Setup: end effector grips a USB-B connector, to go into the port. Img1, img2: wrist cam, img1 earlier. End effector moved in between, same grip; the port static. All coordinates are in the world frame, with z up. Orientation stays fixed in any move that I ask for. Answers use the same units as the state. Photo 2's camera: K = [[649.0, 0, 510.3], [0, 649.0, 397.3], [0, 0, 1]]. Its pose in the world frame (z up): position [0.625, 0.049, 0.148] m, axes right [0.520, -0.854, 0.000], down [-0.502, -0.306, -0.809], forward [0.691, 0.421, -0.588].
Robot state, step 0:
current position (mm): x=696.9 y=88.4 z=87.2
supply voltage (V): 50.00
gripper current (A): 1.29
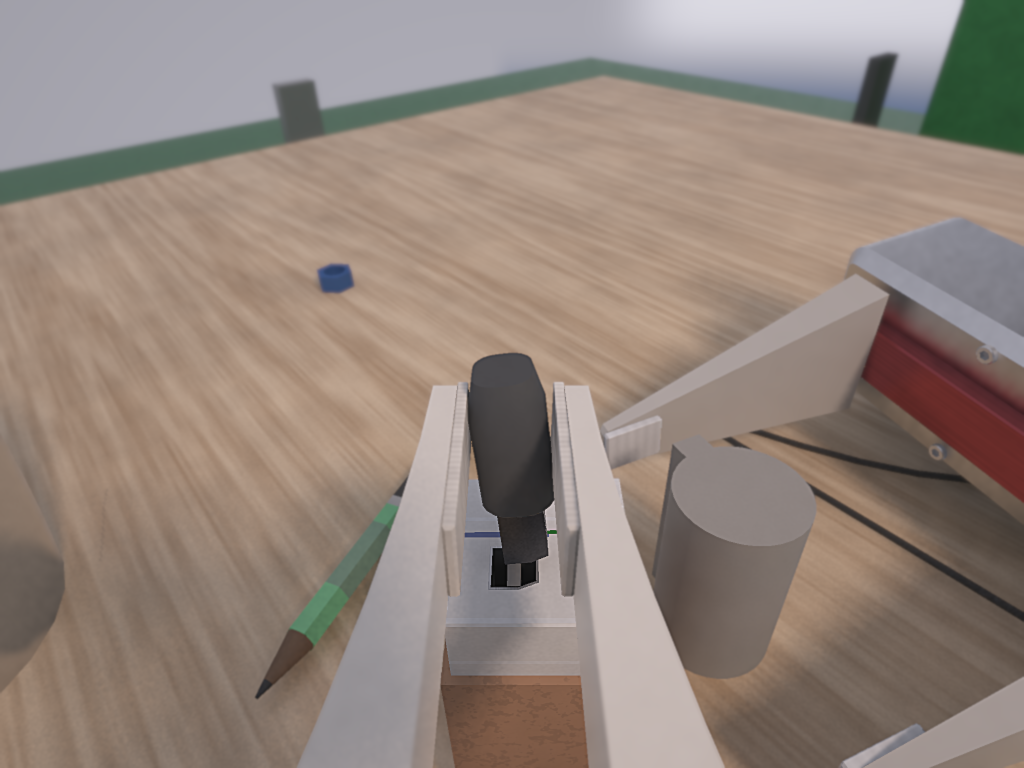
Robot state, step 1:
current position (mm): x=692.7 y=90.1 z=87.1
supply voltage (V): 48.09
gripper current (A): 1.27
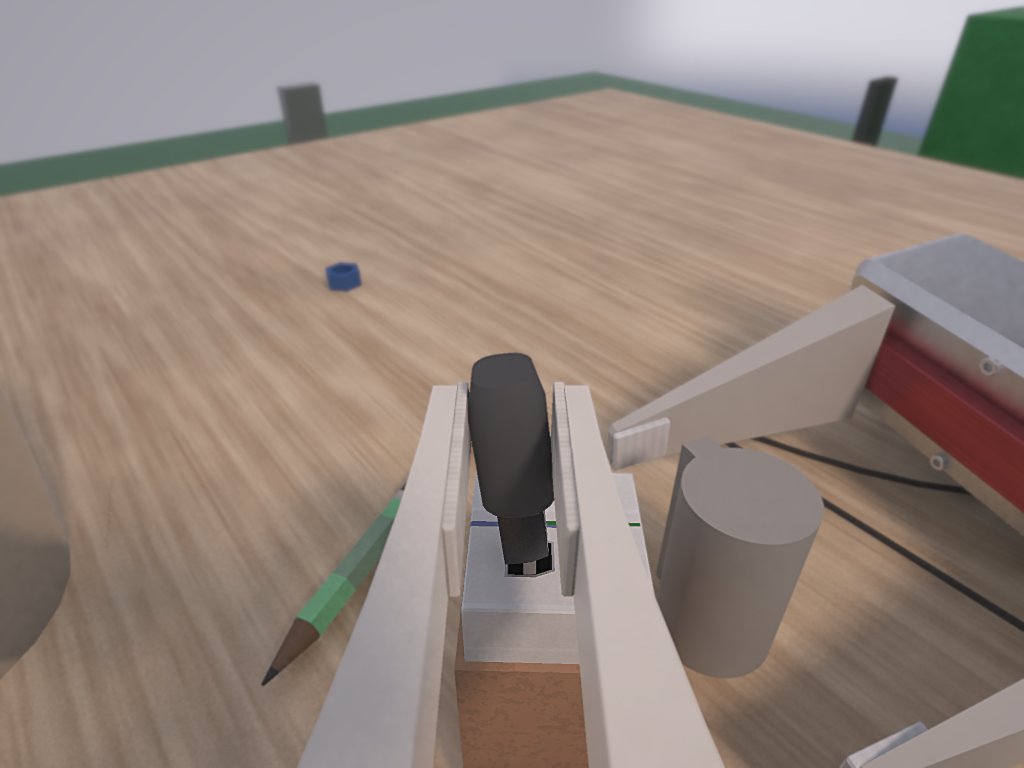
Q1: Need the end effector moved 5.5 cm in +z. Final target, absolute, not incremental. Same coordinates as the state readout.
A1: x=692.7 y=90.1 z=142.1
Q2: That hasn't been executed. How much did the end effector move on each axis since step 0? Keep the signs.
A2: x=-4.2 y=1.7 z=-0.1
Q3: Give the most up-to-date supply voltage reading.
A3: 48.09 V
